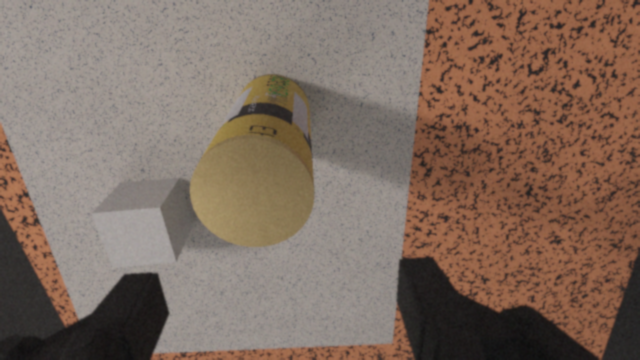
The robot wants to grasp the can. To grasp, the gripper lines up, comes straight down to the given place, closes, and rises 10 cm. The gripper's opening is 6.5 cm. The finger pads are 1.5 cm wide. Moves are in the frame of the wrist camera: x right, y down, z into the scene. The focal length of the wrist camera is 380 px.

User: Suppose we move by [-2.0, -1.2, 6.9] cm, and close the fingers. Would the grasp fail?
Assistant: No.
